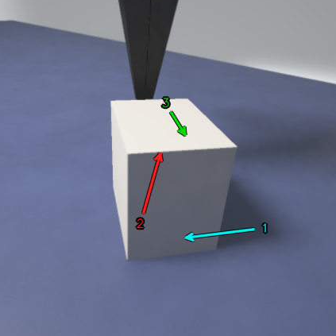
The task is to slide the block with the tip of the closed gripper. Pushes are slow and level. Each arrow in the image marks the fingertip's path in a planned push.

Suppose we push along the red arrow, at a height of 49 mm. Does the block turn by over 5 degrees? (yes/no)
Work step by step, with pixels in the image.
The push goes from [143, 212] to [160, 154].
In the image, it goes mostly up.
The center of mass is at [160, 171]. Projected to the push's height, it's at [162, 148].
The push's line passes through the center of mass.
Pushing up, through the center of mass, slides it with almost no turn.
Answer: no
